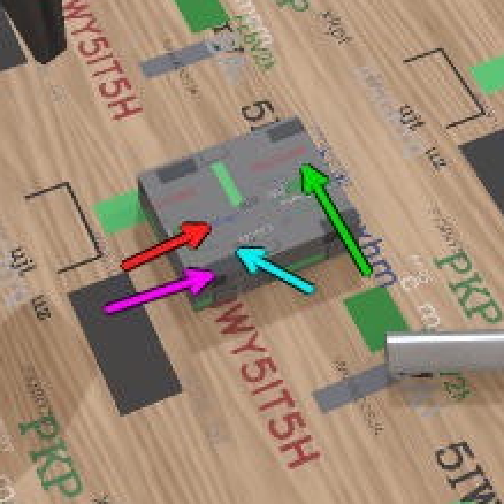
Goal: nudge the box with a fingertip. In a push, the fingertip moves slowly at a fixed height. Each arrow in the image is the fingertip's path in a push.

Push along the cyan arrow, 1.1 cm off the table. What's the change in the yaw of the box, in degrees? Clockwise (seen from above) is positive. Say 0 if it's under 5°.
20

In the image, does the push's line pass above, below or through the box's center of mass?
Below it

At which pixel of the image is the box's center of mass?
(247, 210)

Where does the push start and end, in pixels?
From (310, 289) to (241, 252)
